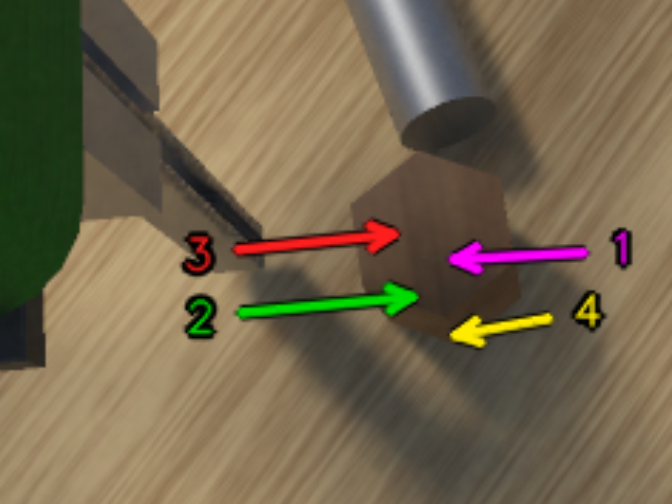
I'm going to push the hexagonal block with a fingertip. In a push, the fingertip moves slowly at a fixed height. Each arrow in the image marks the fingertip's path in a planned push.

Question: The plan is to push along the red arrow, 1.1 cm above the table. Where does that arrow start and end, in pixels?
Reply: From [238, 249] to [393, 234]

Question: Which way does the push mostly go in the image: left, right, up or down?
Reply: right

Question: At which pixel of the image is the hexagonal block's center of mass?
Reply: [441, 253]

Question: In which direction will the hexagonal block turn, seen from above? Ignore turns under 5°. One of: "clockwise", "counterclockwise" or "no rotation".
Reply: clockwise
